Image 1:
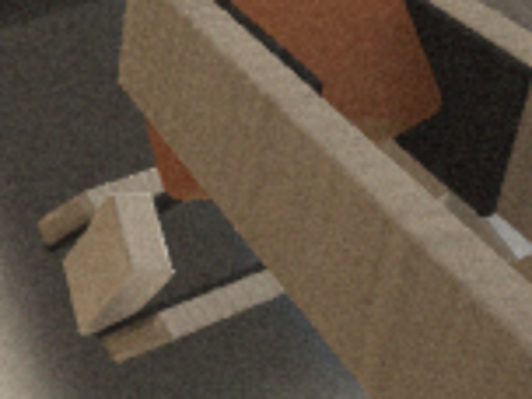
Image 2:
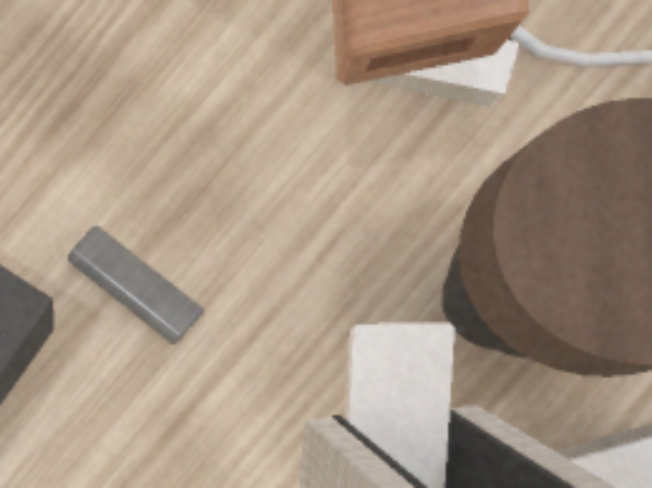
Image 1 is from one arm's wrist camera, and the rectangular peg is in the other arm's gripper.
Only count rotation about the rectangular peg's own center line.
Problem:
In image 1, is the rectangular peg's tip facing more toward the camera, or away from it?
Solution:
Toward
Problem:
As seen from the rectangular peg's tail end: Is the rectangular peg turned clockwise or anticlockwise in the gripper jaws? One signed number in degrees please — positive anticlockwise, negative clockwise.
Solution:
19
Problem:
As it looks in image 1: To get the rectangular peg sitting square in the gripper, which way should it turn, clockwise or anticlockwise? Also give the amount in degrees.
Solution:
Anticlockwise, 19°
